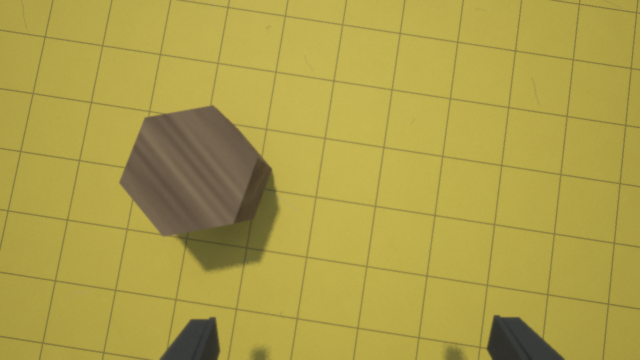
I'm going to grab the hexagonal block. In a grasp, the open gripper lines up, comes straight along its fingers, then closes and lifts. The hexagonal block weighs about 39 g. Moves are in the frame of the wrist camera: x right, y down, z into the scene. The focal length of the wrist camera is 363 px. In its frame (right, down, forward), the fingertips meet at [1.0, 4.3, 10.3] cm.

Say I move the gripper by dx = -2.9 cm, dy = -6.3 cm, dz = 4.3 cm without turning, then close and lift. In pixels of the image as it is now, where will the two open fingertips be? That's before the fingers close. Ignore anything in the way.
[175, 132] and [367, 131]

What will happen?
A finger hits the hexagonal block on the way in.
